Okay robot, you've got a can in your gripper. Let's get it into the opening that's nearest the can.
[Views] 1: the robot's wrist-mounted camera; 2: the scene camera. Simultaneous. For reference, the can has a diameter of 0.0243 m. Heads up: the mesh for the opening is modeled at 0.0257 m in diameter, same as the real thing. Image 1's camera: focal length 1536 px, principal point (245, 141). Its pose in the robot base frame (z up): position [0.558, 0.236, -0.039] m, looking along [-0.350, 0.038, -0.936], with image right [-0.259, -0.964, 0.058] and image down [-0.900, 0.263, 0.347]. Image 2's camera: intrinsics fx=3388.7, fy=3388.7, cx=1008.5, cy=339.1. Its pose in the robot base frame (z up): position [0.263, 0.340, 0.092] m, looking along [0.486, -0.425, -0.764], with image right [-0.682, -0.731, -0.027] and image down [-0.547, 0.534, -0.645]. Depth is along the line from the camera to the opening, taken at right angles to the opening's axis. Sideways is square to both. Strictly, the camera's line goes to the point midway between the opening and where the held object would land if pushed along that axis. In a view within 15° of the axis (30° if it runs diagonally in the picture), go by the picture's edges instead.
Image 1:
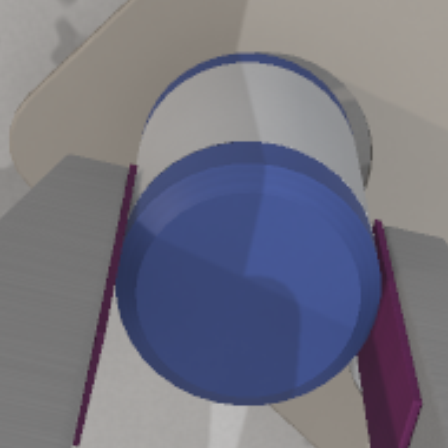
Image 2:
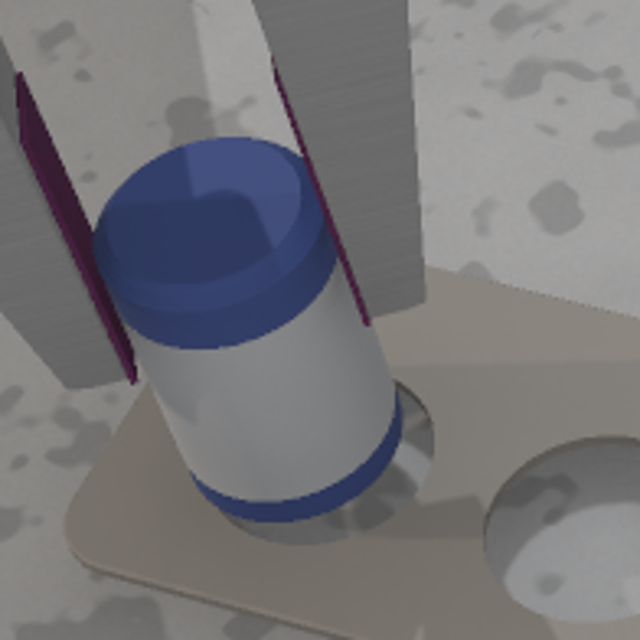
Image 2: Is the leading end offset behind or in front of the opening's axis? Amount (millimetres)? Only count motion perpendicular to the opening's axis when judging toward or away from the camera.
Behind, 1.2 mm
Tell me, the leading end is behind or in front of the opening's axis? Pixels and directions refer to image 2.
Behind
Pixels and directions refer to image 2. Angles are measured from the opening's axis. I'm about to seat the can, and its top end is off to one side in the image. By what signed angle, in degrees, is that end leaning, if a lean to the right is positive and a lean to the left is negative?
-3°
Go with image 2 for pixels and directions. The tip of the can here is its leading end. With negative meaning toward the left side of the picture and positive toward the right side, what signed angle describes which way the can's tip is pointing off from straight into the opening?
+3°
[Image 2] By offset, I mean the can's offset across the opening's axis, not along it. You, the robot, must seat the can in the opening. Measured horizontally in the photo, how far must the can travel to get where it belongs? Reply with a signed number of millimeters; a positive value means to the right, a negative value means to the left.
+1.9 mm
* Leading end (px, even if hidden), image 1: (247, 150)
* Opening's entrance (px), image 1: (261, 158)
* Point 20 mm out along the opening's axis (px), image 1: (275, 227)
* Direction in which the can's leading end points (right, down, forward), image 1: [0.00, -0.33, 0.94]
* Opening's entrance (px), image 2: (320, 453)
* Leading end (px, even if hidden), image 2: (300, 446)
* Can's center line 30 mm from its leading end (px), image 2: (229, 272)
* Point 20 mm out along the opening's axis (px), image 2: (286, 338)
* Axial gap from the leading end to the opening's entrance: 0.8 mm
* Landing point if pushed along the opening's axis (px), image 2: (301, 450)
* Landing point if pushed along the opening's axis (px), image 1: (247, 147)
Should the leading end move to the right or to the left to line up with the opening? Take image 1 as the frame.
Right
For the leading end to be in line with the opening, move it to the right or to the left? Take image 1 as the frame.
Right
